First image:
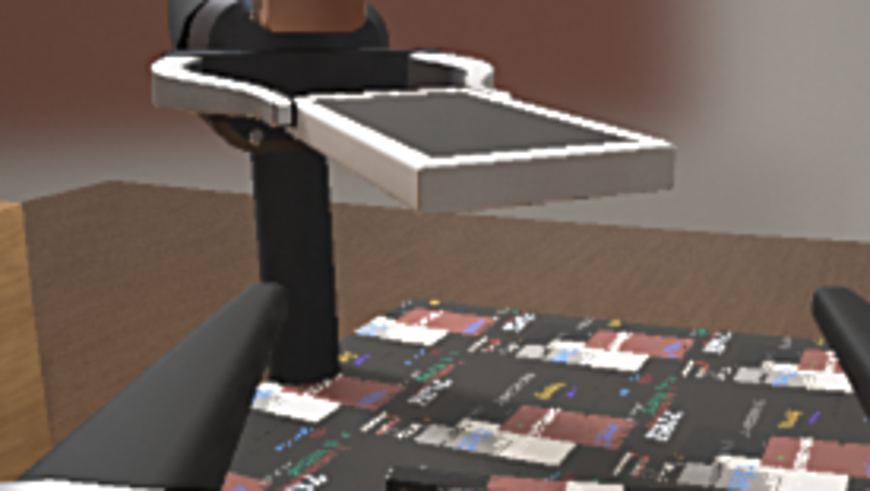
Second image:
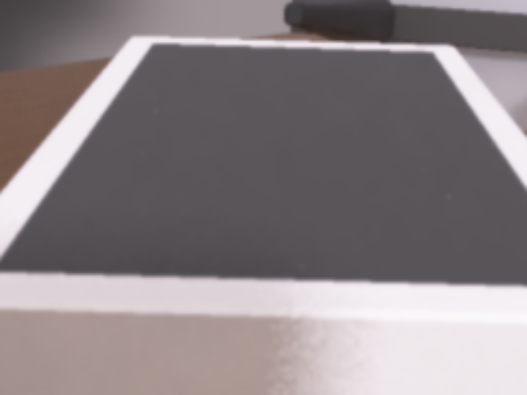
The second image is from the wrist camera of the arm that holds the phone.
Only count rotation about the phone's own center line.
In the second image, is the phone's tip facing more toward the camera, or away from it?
Away
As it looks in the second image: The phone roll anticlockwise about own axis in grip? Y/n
No
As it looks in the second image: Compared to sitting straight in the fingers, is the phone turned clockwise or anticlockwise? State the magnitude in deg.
2 degrees clockwise
